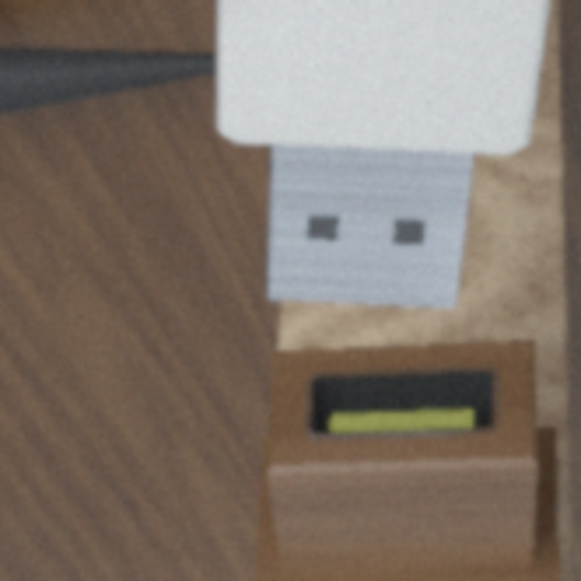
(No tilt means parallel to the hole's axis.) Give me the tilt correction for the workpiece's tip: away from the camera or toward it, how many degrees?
Away from the camera, 12°

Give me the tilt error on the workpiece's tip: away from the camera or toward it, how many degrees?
Toward the camera, 12°

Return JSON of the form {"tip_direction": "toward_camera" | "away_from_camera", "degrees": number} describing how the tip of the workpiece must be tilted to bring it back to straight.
{"tip_direction": "away_from_camera", "degrees": 12}

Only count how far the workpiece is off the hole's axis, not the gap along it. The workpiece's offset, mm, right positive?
-2.1 mm

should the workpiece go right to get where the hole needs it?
yes

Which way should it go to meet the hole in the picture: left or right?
Right

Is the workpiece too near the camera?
No

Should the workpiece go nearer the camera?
Yes

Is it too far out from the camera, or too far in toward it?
Too far out from the camera, 1.9 mm.

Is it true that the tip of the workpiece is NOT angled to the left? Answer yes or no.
no
